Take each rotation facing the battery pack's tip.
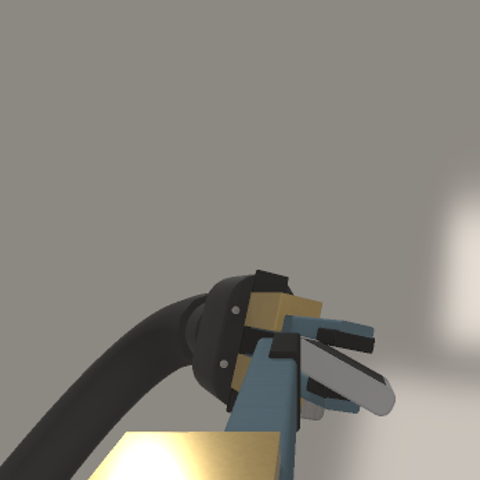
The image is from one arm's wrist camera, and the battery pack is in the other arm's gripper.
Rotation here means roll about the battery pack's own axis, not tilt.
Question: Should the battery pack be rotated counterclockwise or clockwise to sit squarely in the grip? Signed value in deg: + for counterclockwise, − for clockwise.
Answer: +18
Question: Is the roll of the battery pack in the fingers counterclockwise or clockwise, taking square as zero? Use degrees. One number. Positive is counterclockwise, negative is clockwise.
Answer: -18
